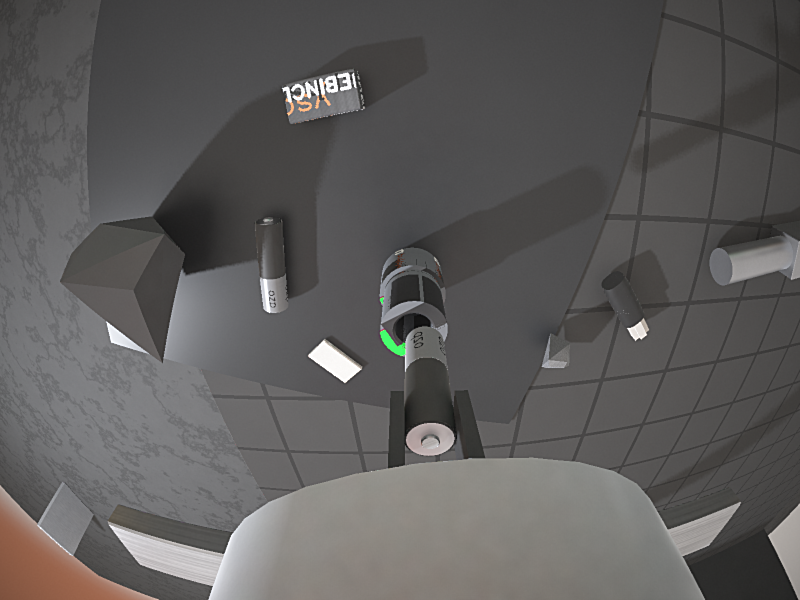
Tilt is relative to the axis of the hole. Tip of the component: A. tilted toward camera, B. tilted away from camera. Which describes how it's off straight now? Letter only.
B
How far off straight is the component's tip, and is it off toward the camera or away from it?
4°, away from the camera
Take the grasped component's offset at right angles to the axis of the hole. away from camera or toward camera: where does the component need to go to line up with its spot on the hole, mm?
away from camera, 4.0 mm
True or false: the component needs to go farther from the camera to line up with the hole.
True
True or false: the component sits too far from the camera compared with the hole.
False
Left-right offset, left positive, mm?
-3.9 mm
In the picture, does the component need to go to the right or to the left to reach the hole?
It needs to go to the left.
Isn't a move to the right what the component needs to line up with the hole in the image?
No
